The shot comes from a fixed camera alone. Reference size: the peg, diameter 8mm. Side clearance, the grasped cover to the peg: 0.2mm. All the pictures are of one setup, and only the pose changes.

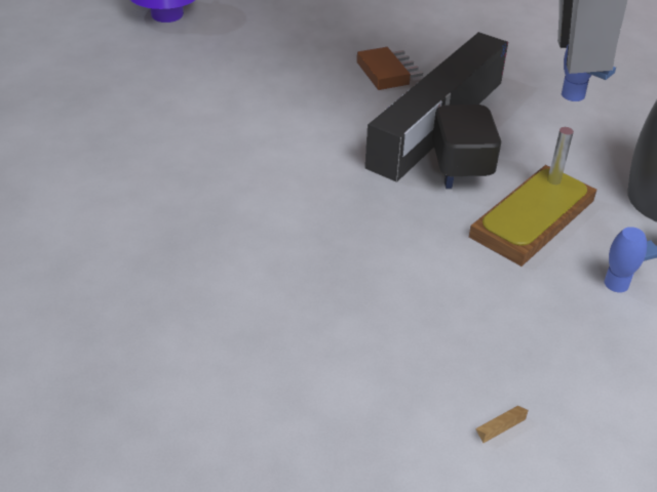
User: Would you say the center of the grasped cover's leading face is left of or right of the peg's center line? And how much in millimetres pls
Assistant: left, 1 mm

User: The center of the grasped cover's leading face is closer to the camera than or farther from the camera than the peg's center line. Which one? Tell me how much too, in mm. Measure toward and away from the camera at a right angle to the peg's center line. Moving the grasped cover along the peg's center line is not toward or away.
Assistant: farther, 3 mm

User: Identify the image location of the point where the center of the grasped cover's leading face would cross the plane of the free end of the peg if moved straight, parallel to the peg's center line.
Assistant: (565, 127)

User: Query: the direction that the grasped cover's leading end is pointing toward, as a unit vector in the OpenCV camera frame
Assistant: [0.01, 0.74, 0.67]

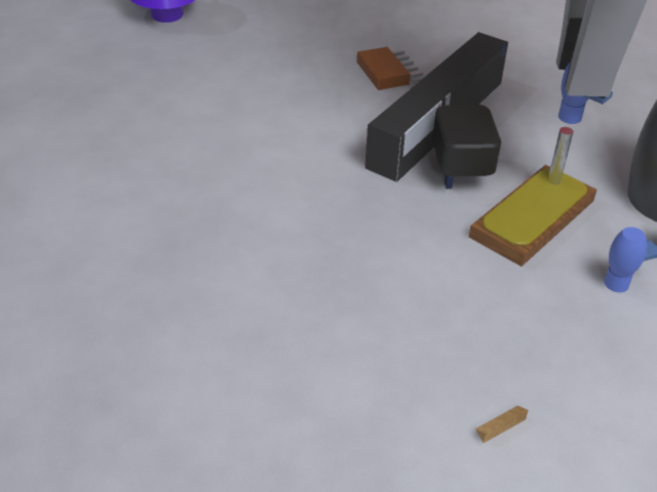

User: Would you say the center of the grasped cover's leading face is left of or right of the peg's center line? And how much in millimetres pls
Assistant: 0 mm

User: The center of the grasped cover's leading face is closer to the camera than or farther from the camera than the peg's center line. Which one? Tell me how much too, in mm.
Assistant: 0 mm

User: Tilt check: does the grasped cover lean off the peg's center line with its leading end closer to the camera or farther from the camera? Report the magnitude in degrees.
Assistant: 0 degrees

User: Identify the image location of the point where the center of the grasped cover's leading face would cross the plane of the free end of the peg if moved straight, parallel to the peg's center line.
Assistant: (566, 130)

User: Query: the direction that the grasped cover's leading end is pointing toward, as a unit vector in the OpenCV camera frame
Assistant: [-0.02, 0.74, 0.67]

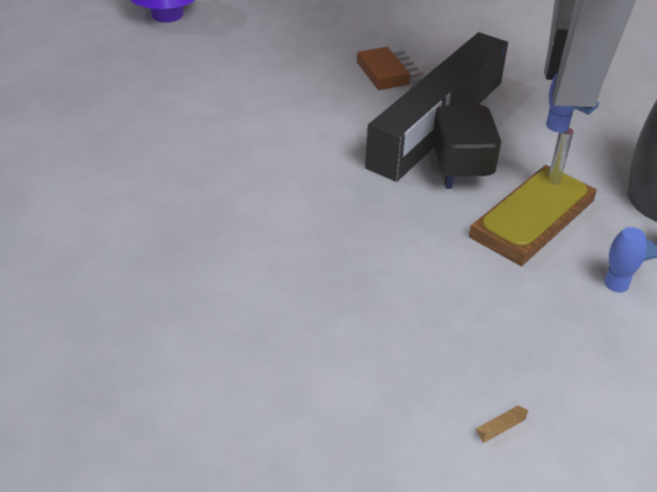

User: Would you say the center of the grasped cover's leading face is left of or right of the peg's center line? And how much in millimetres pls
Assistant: left, 6 mm

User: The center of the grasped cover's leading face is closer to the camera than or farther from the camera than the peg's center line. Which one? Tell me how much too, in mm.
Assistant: farther, 2 mm

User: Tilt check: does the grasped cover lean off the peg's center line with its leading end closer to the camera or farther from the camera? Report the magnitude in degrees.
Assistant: farther, 2 degrees

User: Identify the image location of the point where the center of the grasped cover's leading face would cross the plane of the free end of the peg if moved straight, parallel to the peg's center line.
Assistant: (557, 126)

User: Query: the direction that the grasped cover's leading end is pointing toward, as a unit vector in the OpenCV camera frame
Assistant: [-0.02, 0.71, 0.70]

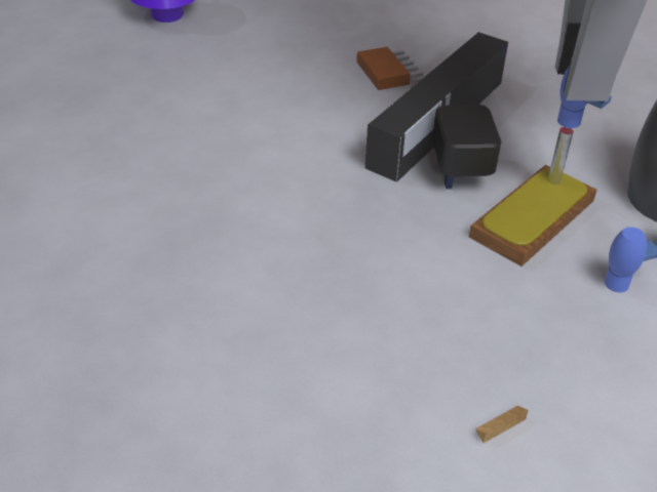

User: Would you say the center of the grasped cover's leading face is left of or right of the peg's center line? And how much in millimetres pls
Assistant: 0 mm

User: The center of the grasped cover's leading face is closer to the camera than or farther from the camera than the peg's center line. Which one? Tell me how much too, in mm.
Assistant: 0 mm

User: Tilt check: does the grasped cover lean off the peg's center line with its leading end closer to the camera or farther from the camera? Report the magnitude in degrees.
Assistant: 0 degrees

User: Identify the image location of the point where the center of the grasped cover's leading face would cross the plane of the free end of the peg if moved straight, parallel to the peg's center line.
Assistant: (566, 130)

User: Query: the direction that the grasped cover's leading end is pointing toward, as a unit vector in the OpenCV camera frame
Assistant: [-0.02, 0.74, 0.67]

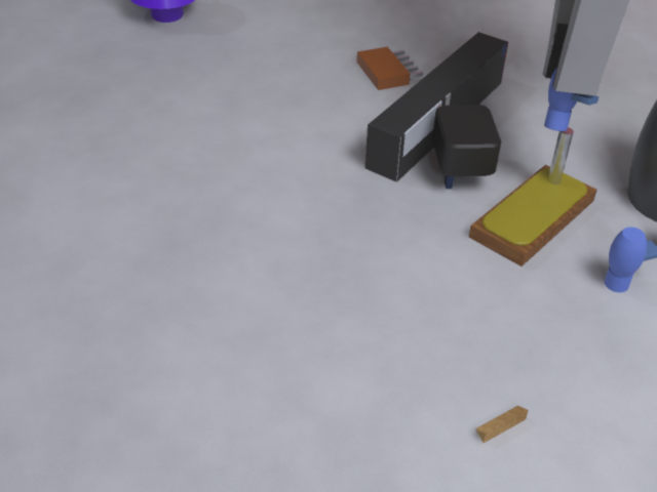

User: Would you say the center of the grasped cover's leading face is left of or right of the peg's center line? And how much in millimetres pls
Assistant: left, 6 mm

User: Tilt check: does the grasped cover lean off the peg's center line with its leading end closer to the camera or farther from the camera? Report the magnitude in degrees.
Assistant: closer, 17 degrees

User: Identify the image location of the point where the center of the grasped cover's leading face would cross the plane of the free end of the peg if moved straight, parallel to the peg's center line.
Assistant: (554, 130)

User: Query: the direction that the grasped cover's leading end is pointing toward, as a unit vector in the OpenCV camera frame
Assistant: [-0.12, 0.89, 0.44]

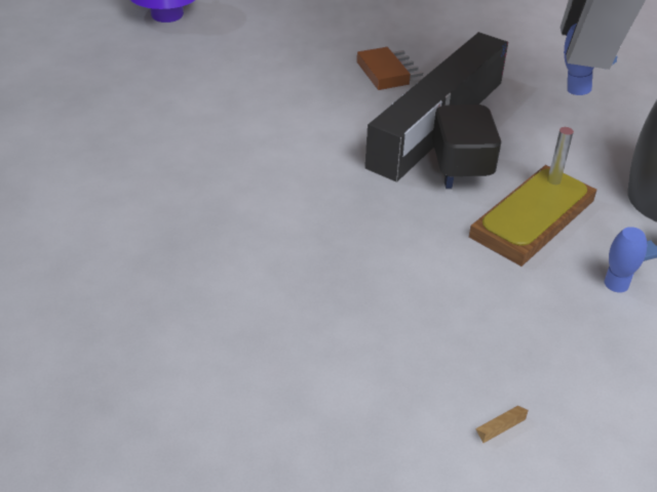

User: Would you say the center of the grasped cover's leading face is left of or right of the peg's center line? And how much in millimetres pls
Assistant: right, 1 mm

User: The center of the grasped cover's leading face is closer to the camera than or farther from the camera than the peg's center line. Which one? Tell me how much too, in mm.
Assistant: closer, 1 mm

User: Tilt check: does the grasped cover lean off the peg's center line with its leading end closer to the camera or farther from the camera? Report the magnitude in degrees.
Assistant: closer, 1 degree

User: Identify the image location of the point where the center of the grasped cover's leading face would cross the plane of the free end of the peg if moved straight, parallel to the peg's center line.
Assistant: (568, 132)

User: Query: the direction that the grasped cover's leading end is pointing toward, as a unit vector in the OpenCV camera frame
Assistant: [0.13, 0.79, 0.60]

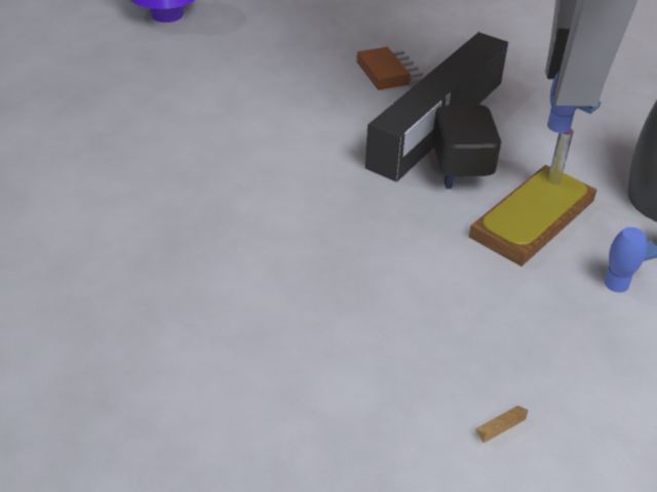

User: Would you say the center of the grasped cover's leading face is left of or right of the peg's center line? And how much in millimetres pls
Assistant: left, 5 mm

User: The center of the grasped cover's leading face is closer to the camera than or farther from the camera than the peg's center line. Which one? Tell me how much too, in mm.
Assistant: closer, 2 mm

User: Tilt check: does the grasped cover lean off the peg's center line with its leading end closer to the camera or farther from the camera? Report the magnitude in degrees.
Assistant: 0 degrees

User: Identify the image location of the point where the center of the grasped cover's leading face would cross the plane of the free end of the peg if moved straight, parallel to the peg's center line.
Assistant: (557, 130)

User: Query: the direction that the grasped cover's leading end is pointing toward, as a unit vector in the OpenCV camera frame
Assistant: [-0.02, 0.74, 0.67]

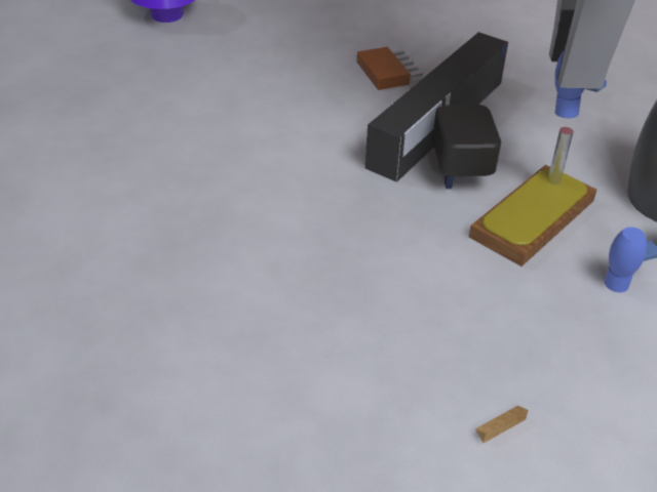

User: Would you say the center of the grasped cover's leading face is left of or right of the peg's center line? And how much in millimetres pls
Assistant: left, 2 mm

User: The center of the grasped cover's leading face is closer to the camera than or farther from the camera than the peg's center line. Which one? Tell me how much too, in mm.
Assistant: closer, 1 mm

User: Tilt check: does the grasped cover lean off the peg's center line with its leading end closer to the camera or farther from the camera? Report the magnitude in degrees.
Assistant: closer, 7 degrees

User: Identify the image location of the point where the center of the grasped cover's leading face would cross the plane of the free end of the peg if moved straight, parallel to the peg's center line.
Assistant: (562, 130)

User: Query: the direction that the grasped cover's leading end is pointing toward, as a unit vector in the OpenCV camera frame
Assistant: [0.04, 0.83, 0.55]
